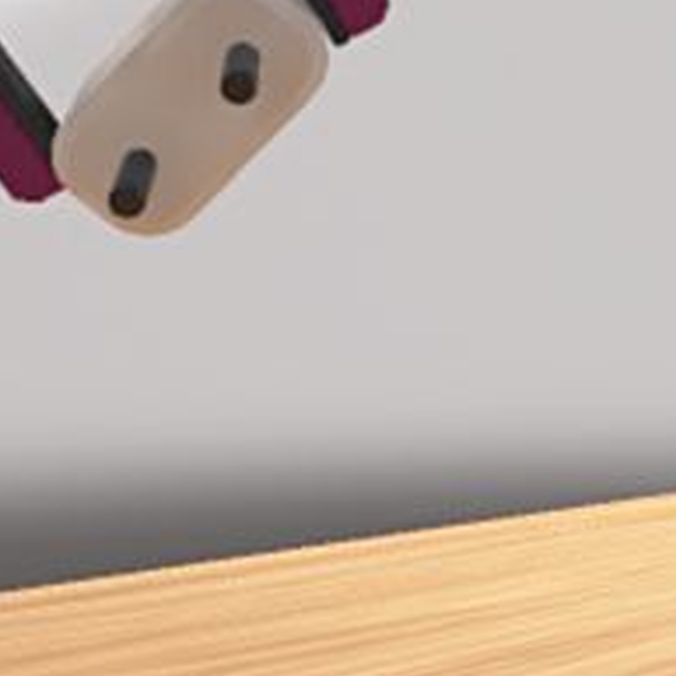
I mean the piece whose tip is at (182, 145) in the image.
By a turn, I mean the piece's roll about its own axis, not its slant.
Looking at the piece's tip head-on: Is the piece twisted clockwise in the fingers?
no
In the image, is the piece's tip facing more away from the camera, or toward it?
toward
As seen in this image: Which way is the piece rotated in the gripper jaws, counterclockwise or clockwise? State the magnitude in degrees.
17° counterclockwise
